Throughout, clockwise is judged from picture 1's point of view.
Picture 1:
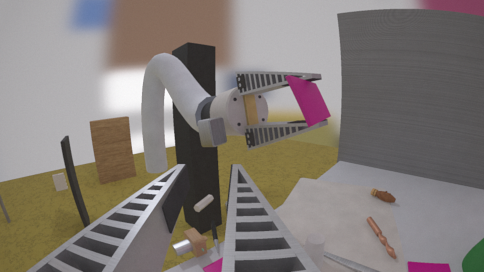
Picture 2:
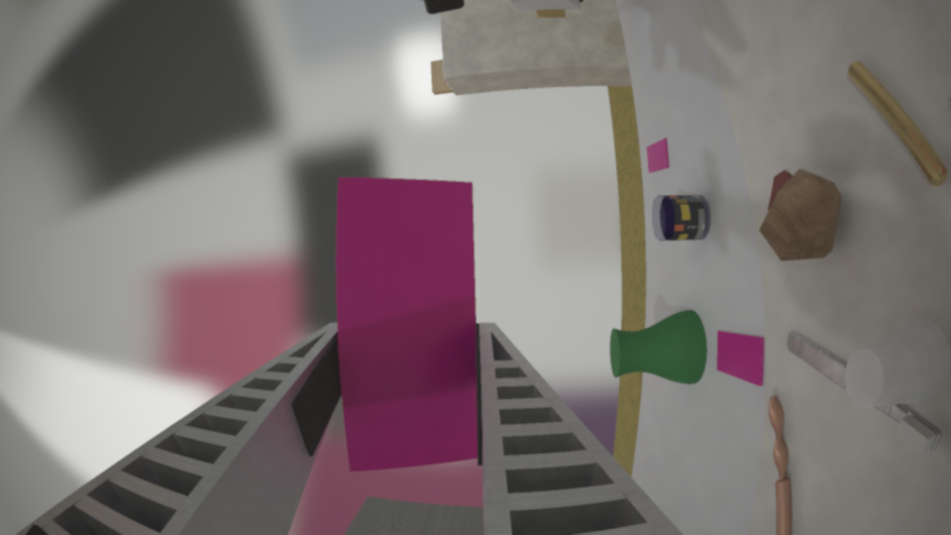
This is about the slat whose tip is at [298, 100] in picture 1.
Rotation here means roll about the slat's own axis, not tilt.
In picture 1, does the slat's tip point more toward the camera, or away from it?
toward

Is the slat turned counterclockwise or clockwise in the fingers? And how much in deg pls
18° counterclockwise

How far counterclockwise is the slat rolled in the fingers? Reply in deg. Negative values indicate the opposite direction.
+18
